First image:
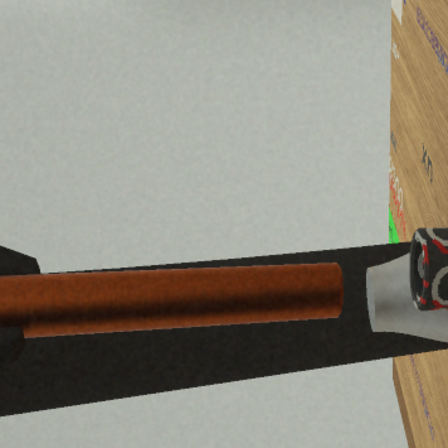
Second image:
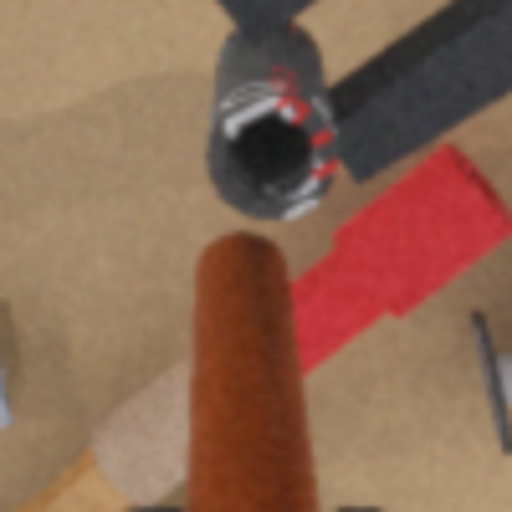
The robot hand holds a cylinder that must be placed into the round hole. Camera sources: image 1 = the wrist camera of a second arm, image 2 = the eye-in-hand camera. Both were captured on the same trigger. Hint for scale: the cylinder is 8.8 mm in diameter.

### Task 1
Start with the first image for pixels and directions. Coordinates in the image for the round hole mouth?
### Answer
(417, 269)
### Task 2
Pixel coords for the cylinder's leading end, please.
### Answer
(339, 289)
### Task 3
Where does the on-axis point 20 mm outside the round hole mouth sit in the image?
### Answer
(287, 274)
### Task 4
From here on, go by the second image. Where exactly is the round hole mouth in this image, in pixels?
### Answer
(271, 160)
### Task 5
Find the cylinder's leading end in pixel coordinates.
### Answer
(241, 273)
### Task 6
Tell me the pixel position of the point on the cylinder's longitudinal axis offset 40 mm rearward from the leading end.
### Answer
(252, 502)
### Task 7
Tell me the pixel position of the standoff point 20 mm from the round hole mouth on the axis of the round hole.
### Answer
(273, 235)
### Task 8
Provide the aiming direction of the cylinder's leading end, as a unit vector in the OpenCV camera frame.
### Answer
[-0.03, -0.27, 0.96]
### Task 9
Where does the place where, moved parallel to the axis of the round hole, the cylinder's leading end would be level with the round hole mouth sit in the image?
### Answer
(243, 228)
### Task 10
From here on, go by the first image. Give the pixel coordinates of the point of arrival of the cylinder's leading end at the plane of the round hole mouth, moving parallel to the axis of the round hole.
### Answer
(408, 286)
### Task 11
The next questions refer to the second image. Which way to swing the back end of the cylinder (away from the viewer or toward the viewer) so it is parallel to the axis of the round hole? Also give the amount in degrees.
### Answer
away, 1 deg
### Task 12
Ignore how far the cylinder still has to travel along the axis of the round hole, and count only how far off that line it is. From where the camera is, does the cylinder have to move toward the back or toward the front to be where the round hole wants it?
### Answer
front
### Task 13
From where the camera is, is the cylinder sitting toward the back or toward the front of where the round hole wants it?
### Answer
back
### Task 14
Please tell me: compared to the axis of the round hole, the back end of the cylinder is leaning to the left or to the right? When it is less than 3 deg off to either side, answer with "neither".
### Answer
neither
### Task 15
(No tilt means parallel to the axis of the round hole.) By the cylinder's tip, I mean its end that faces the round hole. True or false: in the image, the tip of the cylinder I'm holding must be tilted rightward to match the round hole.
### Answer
True
